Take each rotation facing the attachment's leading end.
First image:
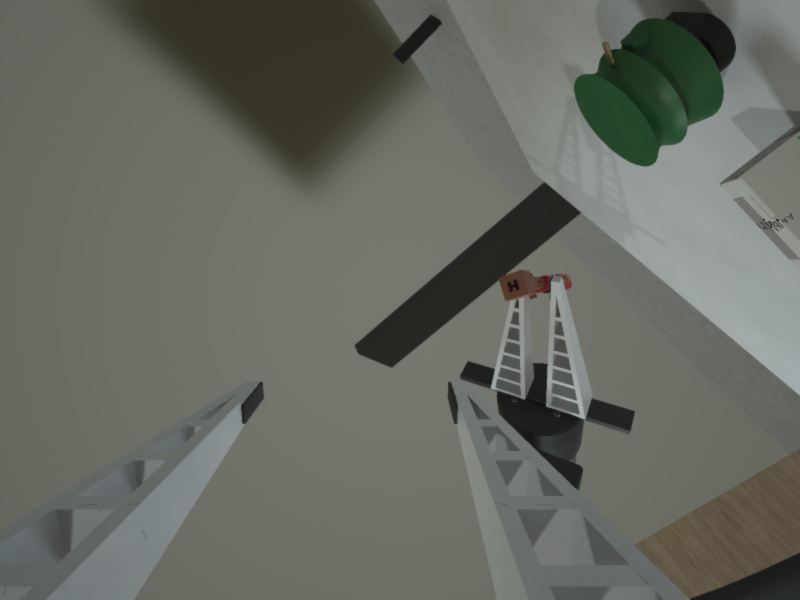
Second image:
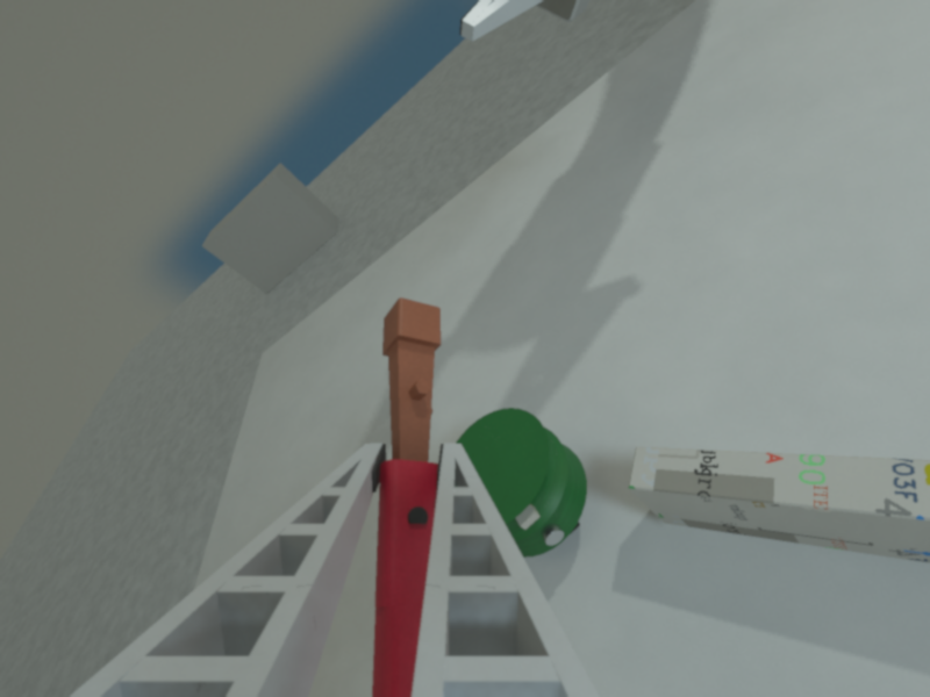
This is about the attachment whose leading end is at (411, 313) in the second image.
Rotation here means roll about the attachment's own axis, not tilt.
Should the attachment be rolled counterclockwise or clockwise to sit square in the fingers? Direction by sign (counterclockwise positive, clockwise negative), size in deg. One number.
-28.7
